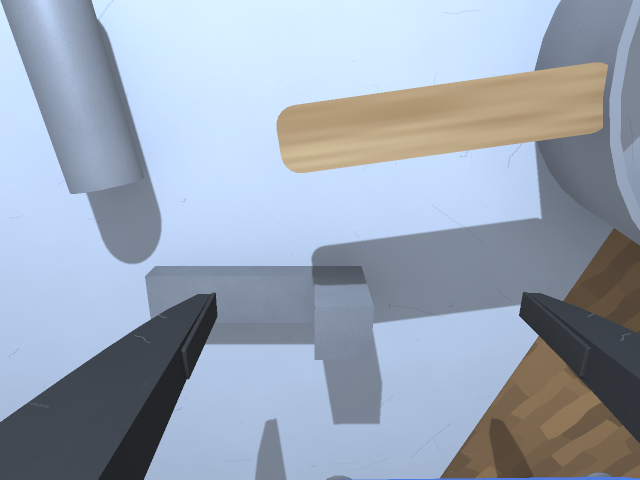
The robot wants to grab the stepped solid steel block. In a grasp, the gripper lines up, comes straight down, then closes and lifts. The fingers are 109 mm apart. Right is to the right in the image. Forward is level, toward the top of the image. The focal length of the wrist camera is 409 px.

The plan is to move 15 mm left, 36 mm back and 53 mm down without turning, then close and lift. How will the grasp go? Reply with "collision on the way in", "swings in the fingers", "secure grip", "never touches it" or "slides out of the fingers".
secure grip

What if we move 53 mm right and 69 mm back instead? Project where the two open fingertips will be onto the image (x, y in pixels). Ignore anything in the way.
(358, 456) and (620, 453)

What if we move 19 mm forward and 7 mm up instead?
(207, 260) and (539, 259)
